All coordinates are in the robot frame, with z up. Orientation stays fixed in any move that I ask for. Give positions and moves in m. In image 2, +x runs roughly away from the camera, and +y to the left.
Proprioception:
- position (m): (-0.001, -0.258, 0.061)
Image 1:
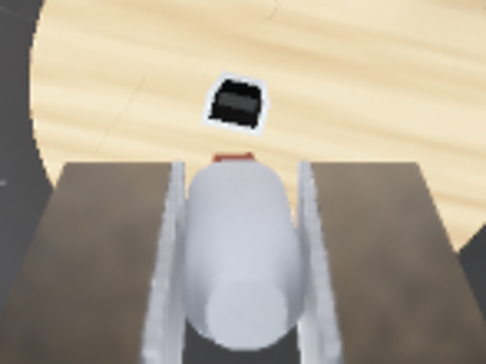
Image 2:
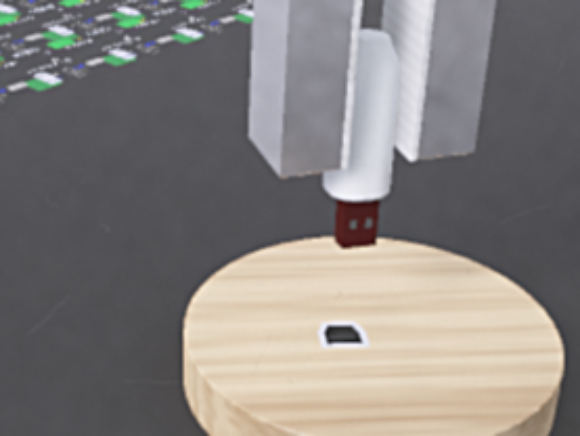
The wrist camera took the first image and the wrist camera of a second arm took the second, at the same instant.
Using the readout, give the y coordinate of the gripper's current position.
-0.258
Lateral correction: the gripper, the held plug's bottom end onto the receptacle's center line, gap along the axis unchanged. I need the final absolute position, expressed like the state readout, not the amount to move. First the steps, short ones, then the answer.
Now at (-0.001, -0.258, 0.061)
Move by (0.003, 0.000, 0.000)
x: -0.001 + 0.003 = 0.002
y: -0.258 + 0.000 = -0.258
z: 0.061 + 0.000 = 0.061
Final answer: (0.002, -0.258, 0.061)
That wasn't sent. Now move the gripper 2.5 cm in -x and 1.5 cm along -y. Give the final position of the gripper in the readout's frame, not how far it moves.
(-0.026, -0.273, 0.061)
